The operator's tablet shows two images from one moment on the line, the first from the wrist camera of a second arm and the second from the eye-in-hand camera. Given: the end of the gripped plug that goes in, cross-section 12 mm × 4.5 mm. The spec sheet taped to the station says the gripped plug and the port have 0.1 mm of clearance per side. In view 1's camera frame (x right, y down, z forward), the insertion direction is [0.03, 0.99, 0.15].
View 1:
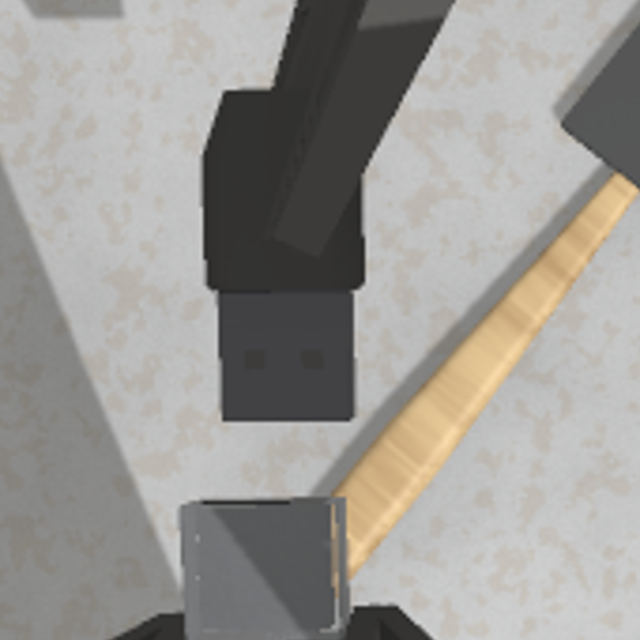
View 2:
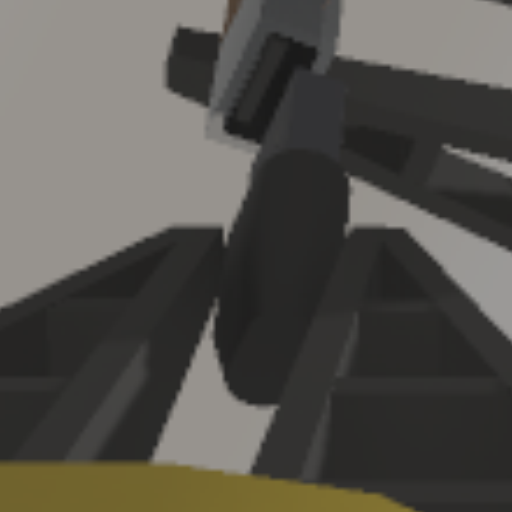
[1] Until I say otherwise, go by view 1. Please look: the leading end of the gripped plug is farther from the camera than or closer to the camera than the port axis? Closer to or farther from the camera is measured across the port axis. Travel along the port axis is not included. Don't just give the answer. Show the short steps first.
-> View 1: tip at (289, 420), port at (263, 501)
View 2: tip at (298, 125), port at (270, 91)
Let g be the gap along the axis, d the offset away from view 1's camera, and s the offset to the right in view 1
s ≈ 2.8 mm
In view 1 it looks 7.4 mm out along the axis: 1.0 g + 0.09 d = 7.4
In view 2 it looks 2.8 mm across the axis (right is positive): -1.0 d + 0.05 s = 2.8
Solving: g = 7.6 mm, d = -2.7 mm
Final answer: closer
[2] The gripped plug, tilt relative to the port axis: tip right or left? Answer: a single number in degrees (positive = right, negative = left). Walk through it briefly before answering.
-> Tip at (289, 420)
20 mm back along its center line: (283, 201)
If it were straight, that would be at (280, 201)
The difference has a component of 3.0 px right
At about 11.01 px/mm, that's 3.0 / 11.01 = 0.3 mm
Its tail end leans asin(0.3 / 20) = 1° that way, so its tip points left
Final answer: -1
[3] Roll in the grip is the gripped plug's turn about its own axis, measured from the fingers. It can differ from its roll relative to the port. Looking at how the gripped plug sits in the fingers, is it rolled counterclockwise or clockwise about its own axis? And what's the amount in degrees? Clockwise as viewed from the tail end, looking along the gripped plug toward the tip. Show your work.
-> Across its tip, its midline runs from (225, 421) to (353, 420)
Square in the fingers, that would run from (225, 422) to (351, 418)
So it's rolled about 24° clockwise
Final answer: clockwise, 24 deg
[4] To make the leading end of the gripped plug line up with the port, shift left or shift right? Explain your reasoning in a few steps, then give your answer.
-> Tip at (289, 420), port at (263, 501)
Gap along the axis ≈ 7.7 mm
Pushed straight in, it lands at (293, 503)
Its miss has a component of 29.7 px right
Scale that way ≈ 10.69 px/mm
Offset = 29.7 / 10.69 = 2.8 mm
Final answer: left
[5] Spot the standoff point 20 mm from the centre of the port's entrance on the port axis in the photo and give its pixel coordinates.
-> (253, 288)
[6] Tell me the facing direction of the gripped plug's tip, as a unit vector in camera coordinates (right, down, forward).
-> [0.01, 0.99, 0.15]
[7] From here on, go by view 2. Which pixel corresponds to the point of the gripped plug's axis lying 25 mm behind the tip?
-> (275, 318)
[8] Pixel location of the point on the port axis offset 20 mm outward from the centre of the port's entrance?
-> (248, 236)
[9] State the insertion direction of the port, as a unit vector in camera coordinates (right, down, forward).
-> [-0.02, -0.66, 0.75]
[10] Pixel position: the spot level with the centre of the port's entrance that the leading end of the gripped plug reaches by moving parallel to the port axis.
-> (304, 72)
